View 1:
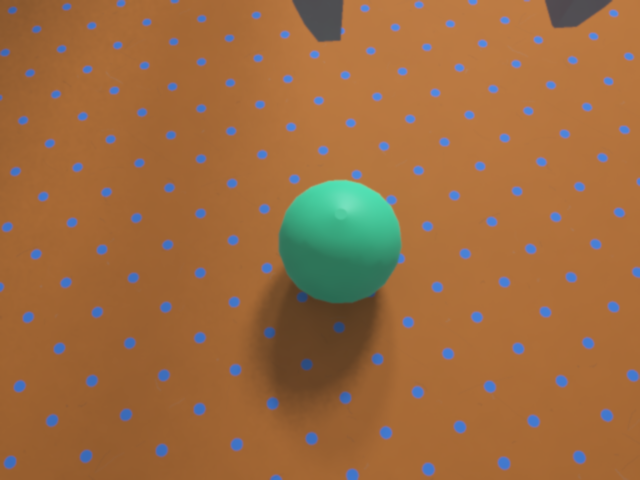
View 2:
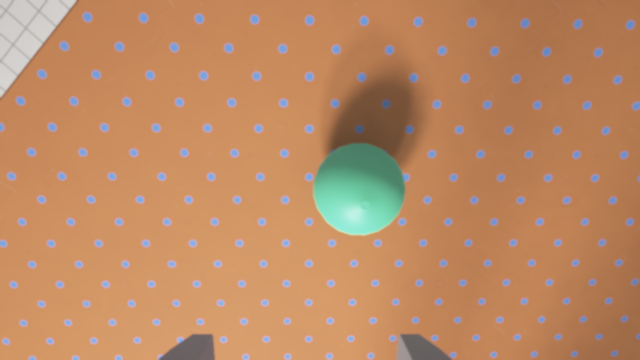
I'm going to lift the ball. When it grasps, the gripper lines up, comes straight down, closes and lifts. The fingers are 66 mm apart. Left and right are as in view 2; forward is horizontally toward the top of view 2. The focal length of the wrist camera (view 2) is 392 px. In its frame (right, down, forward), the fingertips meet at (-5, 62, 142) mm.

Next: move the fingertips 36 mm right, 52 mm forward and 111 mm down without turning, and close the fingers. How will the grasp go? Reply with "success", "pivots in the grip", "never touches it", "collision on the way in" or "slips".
slips

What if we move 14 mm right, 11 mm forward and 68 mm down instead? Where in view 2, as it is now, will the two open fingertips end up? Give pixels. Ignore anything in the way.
(271, 240) and (398, 241)

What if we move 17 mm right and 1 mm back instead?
(261, 353) and (443, 352)

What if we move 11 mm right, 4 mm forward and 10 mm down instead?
(248, 322) and (419, 322)

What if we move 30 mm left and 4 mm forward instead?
(128, 344) and (314, 344)
